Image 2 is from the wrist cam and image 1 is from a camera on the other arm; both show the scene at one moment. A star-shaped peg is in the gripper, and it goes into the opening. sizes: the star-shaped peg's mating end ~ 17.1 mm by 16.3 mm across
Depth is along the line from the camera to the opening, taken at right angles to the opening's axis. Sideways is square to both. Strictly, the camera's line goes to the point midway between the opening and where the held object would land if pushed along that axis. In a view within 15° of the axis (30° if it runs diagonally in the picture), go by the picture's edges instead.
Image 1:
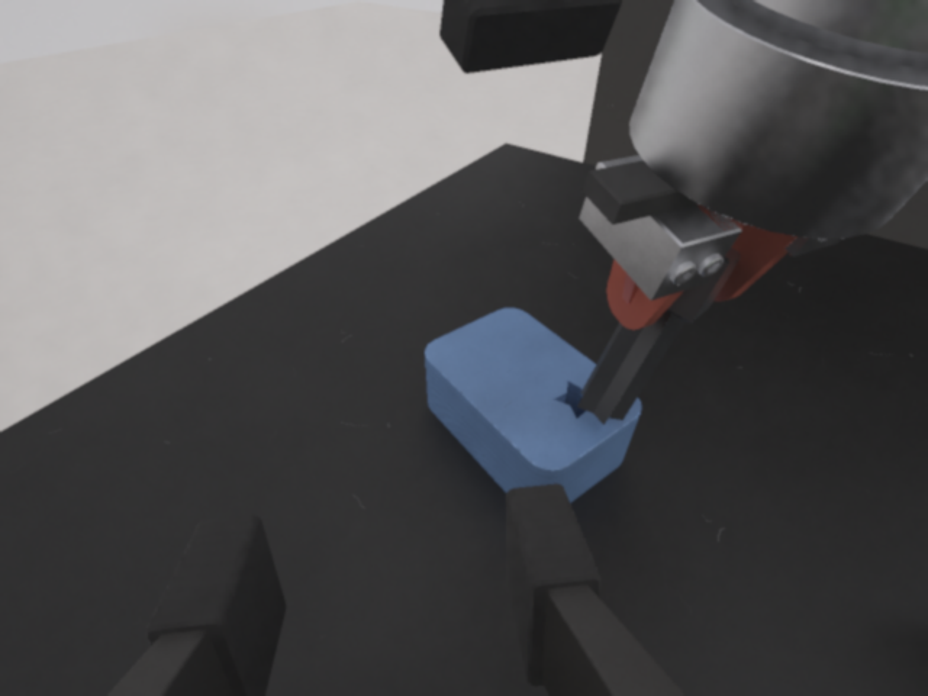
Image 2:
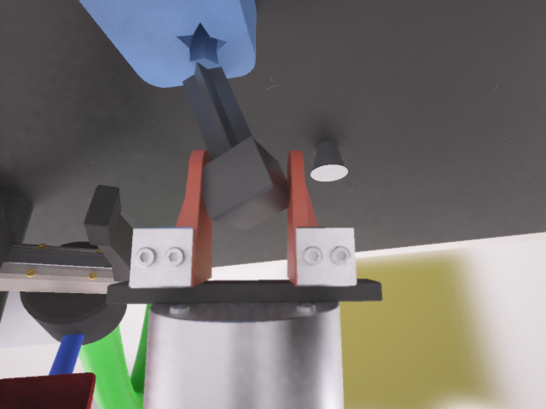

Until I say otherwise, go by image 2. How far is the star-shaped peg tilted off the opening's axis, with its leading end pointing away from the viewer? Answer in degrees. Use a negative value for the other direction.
8

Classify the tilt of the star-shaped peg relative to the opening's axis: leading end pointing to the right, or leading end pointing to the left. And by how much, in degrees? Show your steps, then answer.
Leading end at [204, 79]
50 mm back along its center line: [244, 178]
If it were straight, that would be at [193, 189]
The difference has a component of 47.8 px to the right
At about 2.87 px/mm, that's 47.8 / 2.87 = 16.7 mm
Its tail end leans asin(16.7 / 50) = 20° that way, so its leading end points to the left
Answer: Left, 20°

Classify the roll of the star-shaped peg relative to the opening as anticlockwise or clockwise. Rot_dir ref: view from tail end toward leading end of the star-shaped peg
Anticlockwise

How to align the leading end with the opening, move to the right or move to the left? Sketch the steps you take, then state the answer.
Leading end at [204, 79], opening at [202, 46]
Gap along the axis ≈ 6.2 mm
Pushed straight in, it lands at [205, 67]
Its miss has a component of 4.6 px to the right
Scale that way ≈ 2.58 px/mm
Offset = 4.6 / 2.58 = 1.8 mm
Answer: Left

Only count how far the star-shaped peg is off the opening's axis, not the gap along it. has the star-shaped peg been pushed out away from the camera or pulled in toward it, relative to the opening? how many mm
pushed out away from the camera, 10.4 mm

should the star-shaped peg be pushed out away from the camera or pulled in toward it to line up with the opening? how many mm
pulled in toward the camera, 10.4 mm

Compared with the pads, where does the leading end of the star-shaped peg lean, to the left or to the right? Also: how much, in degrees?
Left, 21°

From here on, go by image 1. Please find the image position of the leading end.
[598, 408]

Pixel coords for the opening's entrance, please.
[580, 399]

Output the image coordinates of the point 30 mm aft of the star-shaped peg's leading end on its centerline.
[641, 336]

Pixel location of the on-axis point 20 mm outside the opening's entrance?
[590, 359]

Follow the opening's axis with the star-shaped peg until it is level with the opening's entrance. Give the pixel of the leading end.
[595, 420]
